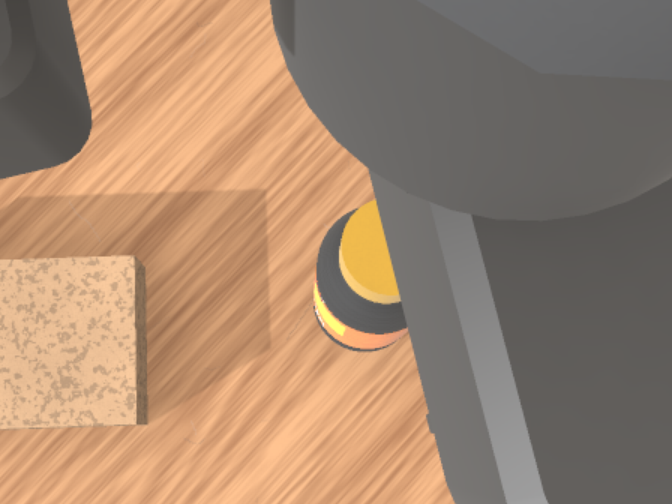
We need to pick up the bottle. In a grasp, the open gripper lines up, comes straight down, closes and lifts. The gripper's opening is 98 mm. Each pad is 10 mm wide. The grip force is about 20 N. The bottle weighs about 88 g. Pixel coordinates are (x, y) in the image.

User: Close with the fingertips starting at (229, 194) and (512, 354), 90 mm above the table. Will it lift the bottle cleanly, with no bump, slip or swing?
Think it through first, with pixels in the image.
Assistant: Way in: clear.
The fingers overlap it by 23 mm from their tips.
Width at the pads: 30 mm
Once gripped, the pads press on it about 25° from head-on.
Weight: about 88 g
Center of mass: (374, 280), 6 mm horizontally from the middle of where it's gripped
The pads can hold that.
Answer: Yes
